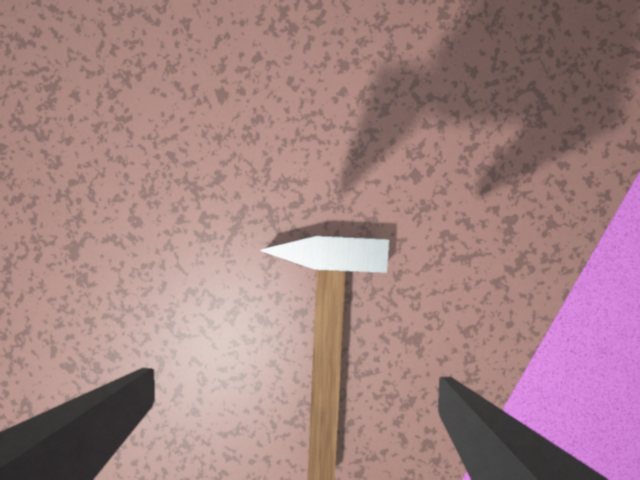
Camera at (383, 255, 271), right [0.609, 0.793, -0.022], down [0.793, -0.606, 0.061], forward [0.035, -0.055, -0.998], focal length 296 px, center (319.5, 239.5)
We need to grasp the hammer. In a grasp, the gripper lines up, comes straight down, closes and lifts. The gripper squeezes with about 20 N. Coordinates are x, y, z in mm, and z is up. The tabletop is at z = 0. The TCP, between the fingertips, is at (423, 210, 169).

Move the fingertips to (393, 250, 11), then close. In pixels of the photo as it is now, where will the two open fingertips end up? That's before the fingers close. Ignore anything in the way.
(271, 233) and (386, 235)

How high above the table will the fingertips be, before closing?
11 mm

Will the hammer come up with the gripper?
No.

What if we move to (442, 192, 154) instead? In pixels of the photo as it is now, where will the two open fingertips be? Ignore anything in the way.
(170, 425) and (415, 433)

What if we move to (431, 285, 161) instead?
(332, 272) and (609, 279)
